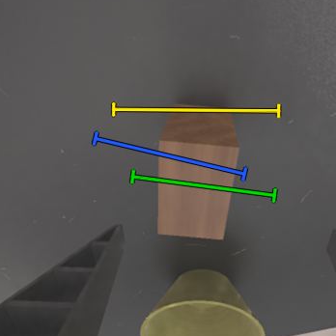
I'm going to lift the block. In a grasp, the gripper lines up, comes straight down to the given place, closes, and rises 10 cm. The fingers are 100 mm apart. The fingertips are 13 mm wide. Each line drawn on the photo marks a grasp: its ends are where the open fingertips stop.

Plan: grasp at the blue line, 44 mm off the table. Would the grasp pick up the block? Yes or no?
Yes
